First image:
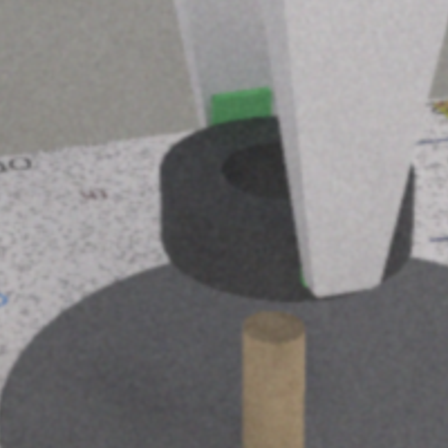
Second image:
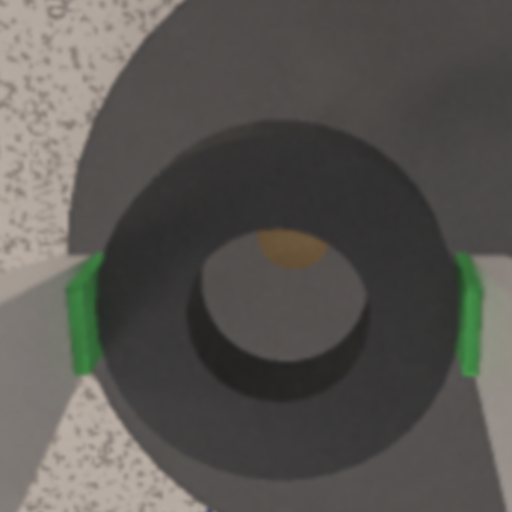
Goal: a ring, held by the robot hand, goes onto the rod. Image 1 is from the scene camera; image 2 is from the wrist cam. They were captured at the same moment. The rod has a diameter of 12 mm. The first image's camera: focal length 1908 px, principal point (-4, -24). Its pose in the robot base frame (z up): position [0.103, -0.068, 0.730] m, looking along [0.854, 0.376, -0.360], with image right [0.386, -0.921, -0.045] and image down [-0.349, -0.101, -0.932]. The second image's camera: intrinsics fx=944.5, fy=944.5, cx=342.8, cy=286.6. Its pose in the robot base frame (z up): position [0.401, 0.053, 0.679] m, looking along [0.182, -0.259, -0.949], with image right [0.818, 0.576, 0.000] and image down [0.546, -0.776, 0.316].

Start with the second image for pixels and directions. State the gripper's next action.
It's lined up and straight, so guide it straight on.
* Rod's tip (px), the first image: (273, 327)
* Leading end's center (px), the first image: (285, 237)
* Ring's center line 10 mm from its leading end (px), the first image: (285, 191)
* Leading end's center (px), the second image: (284, 284)
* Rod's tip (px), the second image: (293, 234)
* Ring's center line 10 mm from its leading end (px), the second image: (280, 307)
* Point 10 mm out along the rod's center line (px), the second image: (290, 251)
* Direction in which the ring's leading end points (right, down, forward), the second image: [0.00, -0.31, 0.95]
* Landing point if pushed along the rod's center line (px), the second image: (291, 247)
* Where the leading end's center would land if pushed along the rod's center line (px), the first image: (284, 326)
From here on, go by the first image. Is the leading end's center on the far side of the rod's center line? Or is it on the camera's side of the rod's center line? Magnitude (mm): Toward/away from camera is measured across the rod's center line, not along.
Far side, 0.4 mm
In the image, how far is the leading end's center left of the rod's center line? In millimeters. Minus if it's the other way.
-2.1
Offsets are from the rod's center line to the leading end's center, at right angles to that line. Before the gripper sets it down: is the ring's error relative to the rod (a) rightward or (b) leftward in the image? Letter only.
a
